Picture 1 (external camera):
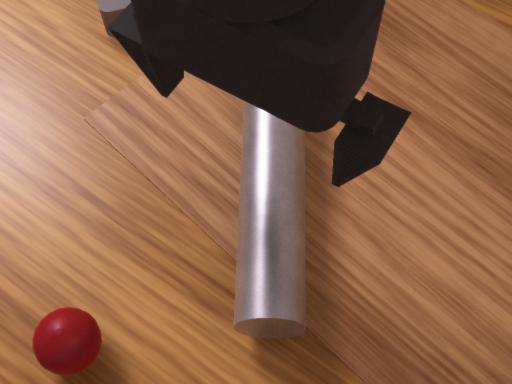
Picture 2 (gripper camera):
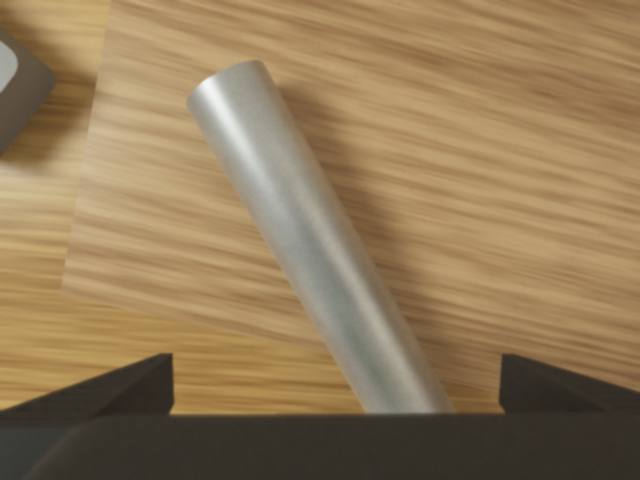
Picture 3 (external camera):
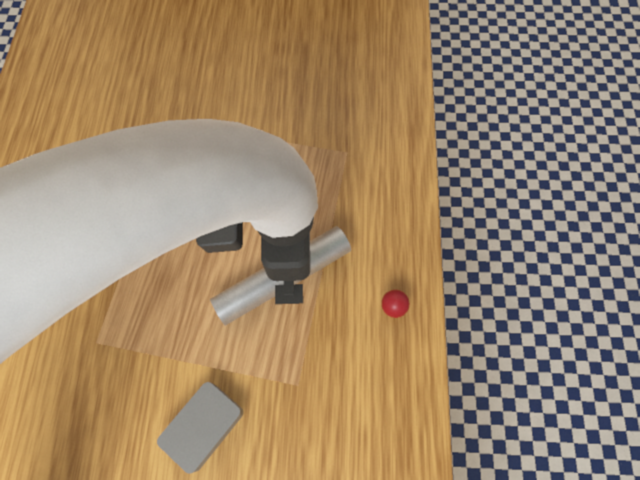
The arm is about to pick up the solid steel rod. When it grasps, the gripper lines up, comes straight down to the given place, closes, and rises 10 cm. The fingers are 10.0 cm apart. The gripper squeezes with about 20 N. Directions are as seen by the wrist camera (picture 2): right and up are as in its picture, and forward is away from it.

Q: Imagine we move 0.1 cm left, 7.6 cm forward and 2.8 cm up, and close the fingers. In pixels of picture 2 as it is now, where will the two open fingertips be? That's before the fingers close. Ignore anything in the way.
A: (228, 269) and (430, 270)

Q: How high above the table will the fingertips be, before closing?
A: 2.0 cm

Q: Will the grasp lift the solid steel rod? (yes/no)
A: no

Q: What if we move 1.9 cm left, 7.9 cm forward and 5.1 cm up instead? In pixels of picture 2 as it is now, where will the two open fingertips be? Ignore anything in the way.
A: (192, 221) and (392, 223)

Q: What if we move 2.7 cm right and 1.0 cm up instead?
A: (263, 344) and (587, 344)

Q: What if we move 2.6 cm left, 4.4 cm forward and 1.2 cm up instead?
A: (148, 313) and (390, 314)
